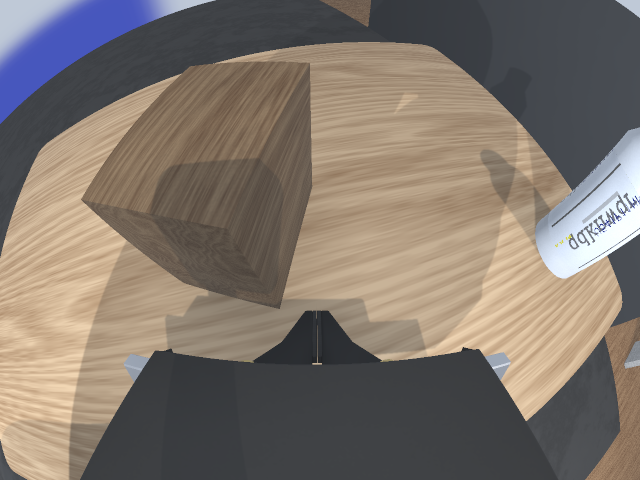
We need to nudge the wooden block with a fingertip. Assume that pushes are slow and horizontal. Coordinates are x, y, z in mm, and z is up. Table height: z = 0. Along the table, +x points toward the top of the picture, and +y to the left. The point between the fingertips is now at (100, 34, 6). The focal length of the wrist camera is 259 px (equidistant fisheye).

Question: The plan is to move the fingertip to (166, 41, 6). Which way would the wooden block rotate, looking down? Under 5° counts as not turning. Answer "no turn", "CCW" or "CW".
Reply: CCW

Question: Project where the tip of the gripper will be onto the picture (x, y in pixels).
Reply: (305, 191)

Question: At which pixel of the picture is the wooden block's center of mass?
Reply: (228, 188)

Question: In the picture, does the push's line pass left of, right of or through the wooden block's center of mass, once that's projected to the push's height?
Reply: Right of it
